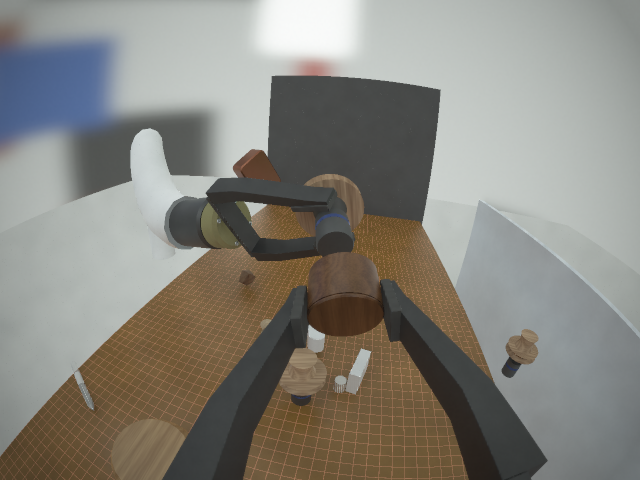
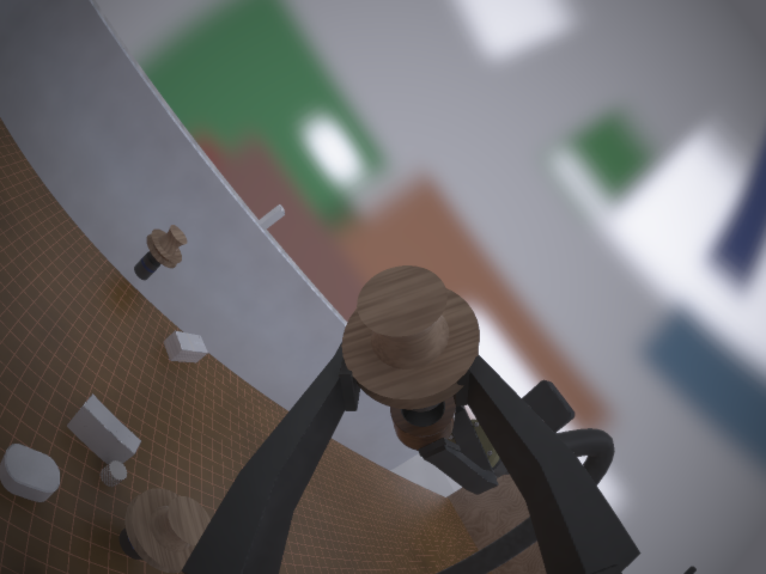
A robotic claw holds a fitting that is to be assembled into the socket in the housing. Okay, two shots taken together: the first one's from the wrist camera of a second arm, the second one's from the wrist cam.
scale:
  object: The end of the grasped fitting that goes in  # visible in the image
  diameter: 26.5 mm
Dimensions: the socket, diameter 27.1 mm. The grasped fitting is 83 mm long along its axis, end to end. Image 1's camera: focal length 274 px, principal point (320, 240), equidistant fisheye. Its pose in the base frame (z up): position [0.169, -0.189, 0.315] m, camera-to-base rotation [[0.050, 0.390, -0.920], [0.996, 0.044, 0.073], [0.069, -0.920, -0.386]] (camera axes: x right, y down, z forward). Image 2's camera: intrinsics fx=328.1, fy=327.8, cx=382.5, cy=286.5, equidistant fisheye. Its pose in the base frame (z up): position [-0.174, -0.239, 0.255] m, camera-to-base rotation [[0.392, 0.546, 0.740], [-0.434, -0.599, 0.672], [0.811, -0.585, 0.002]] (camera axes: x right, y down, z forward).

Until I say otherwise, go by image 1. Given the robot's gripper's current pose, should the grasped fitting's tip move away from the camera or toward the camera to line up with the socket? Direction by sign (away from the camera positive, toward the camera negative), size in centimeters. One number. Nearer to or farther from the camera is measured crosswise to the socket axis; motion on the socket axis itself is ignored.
-0.10
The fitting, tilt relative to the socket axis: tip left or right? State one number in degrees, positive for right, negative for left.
+3
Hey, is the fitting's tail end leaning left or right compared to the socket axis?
left
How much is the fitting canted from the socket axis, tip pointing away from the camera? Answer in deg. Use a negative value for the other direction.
-5
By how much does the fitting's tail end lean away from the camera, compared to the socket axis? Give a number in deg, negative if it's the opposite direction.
+5
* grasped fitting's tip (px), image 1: (335, 246)
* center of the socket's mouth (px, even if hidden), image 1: (342, 276)
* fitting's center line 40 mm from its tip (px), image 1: (330, 216)
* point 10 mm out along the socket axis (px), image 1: (342, 264)
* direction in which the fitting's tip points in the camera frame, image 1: [0.05, 0.59, -0.80]
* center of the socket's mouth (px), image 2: (422, 406)
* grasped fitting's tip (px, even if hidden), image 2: (422, 390)
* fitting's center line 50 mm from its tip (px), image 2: (412, 345)
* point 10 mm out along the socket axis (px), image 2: (422, 399)
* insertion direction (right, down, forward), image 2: [0.12, 0.72, 0.68]
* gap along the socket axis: 2.84 cm
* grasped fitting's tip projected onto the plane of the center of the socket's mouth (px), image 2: (423, 411)
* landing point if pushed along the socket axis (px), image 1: (337, 277)
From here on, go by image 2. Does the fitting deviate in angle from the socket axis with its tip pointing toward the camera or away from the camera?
away
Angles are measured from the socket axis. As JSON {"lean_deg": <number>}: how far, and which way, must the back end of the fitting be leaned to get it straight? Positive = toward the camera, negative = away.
{"lean_deg": -4}
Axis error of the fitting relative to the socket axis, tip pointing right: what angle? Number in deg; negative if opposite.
+4
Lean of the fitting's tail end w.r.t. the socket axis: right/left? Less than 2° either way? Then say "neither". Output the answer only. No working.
left
